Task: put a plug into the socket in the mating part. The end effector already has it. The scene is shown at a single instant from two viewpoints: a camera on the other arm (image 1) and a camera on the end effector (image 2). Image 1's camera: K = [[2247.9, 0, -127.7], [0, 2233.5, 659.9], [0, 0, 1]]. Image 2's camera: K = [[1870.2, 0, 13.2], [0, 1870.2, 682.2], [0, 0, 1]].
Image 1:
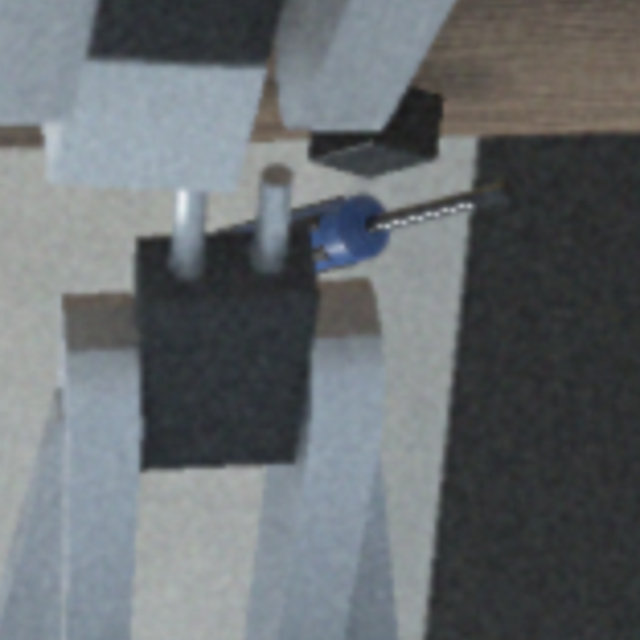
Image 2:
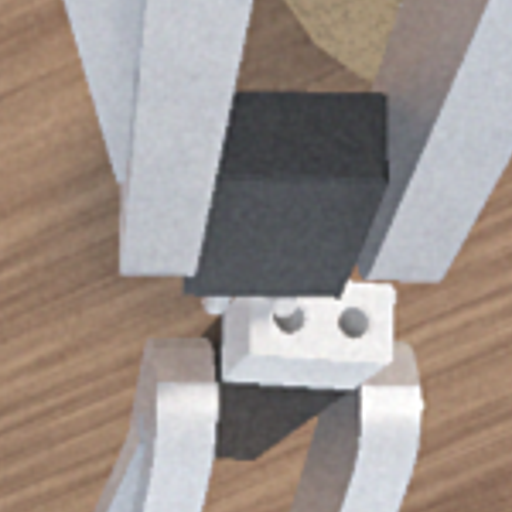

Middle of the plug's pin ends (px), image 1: (234, 178)
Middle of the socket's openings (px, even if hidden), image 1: (138, 155)
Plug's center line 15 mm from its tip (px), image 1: (220, 334)
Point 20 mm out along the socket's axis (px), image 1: (89, 390)
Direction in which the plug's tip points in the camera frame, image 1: [-0.07, -0.51, -0.86]
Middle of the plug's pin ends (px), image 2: (249, 302)
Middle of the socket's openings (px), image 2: (322, 319)
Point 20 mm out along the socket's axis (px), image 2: (411, 239)
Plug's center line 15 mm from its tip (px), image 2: (274, 215)
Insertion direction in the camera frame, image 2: [-0.13, 0.07, 0.99]
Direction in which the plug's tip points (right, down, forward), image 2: [0.01, 0.19, 0.98]
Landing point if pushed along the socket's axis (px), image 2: (243, 308)
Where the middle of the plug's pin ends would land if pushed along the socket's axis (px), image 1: (240, 156)

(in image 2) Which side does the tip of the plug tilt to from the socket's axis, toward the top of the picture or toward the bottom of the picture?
Down

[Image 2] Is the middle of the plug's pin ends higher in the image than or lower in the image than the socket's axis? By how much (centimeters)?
0.06 cm higher

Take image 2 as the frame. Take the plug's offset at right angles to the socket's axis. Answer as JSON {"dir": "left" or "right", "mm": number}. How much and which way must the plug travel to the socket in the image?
{"dir": "right", "mm": 6.2}

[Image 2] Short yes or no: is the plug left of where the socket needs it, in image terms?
Yes

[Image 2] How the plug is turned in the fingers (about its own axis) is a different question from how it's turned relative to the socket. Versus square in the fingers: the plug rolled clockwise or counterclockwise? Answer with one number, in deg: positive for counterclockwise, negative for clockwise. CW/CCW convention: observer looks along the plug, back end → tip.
0

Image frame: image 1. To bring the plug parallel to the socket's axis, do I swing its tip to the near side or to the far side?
Far side
